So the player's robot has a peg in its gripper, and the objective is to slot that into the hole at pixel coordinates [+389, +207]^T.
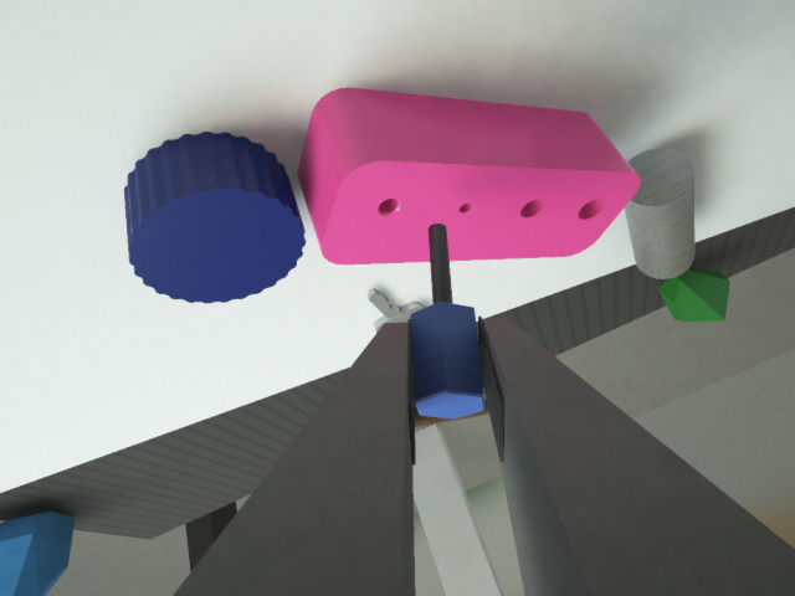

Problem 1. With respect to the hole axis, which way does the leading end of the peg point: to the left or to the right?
right

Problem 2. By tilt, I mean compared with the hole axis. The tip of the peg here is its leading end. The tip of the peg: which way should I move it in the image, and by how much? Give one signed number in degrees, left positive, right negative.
17°
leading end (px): (437, 229)
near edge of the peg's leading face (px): (435, 223)
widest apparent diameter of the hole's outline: 20 px
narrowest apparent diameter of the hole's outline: 13 px
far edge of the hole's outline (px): (392, 213)
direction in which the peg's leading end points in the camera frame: [-0.02, -0.85, 0.53]
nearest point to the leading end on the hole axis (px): (403, 240)
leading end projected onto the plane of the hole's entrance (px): (421, 196)
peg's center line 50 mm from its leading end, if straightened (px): (512, 387)
